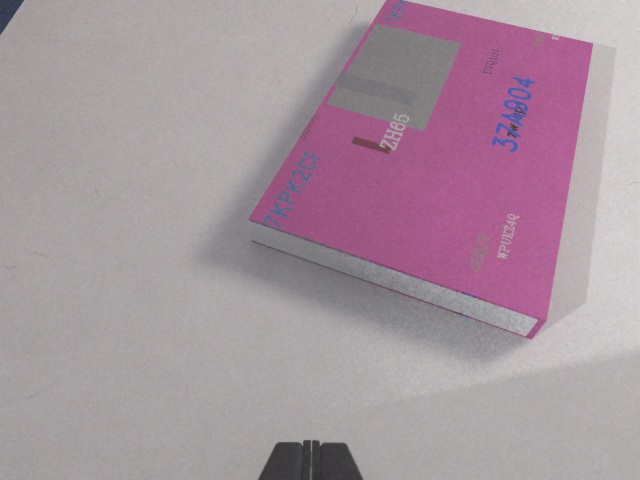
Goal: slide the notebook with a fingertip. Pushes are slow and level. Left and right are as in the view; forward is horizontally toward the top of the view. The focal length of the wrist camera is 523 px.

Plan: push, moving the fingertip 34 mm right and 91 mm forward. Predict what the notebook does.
It slides along with almost no turn.

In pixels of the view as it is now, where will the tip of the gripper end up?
(408, 198)
